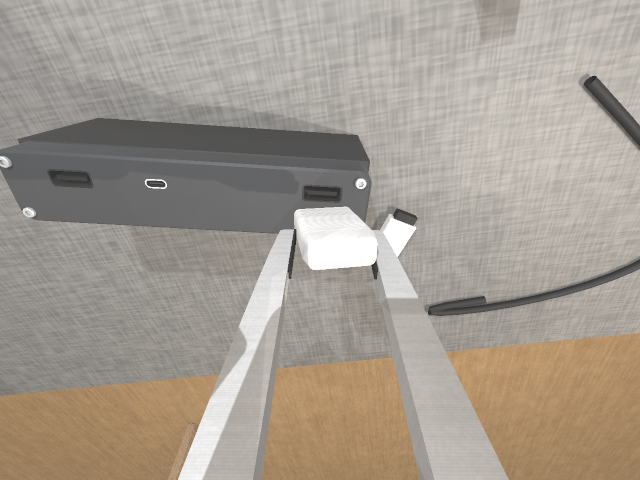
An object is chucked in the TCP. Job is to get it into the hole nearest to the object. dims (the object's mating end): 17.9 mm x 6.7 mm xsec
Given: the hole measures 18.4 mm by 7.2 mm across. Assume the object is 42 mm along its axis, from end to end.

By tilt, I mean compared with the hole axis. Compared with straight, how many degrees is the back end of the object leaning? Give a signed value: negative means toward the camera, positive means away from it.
-10°
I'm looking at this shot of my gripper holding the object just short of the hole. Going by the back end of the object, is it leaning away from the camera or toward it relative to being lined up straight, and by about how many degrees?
Toward the camera, 10°
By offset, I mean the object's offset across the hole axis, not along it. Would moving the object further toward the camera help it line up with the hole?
Yes
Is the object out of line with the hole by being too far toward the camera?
No
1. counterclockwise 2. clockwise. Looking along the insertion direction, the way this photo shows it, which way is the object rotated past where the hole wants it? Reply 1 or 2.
1
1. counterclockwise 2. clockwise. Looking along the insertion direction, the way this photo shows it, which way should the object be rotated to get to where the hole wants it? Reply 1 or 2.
2
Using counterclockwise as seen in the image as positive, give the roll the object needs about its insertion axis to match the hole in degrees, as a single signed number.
-3
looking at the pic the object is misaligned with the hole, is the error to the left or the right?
to the left
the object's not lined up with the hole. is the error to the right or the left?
to the left
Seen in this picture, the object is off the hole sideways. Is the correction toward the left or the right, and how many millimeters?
Toward the right, 1.0 mm
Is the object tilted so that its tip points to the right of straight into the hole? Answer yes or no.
no
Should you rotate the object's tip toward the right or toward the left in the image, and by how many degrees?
Toward the right, 10°
